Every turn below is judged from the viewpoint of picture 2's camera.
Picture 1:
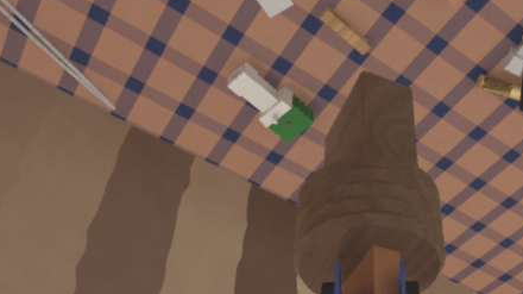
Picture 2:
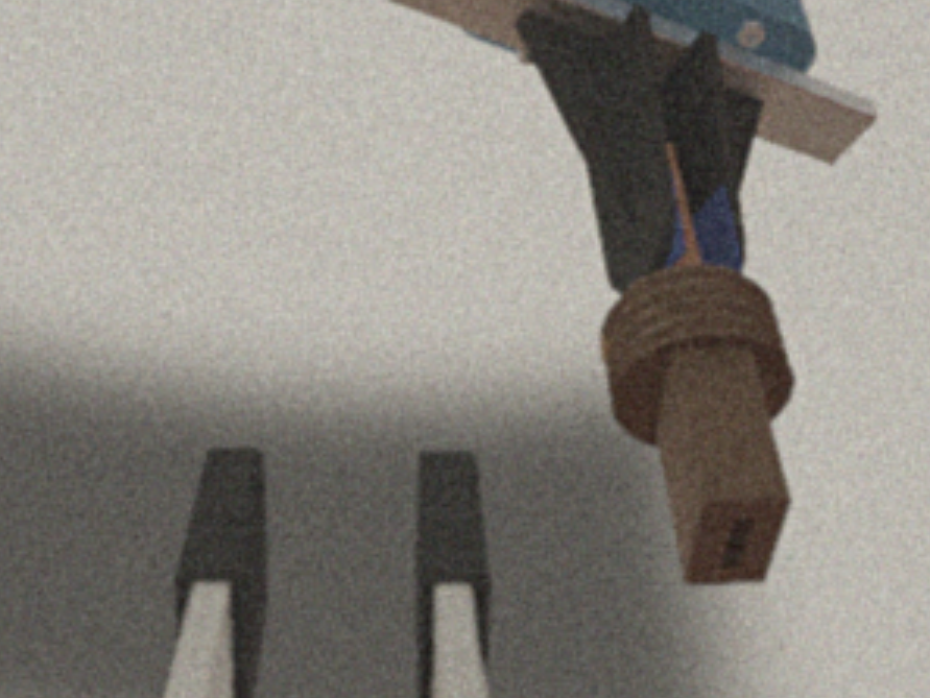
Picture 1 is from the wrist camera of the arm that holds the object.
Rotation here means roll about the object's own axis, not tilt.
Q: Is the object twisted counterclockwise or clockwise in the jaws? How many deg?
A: Counterclockwise, 25°
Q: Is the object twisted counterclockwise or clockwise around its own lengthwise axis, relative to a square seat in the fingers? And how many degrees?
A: Counterclockwise, 25°
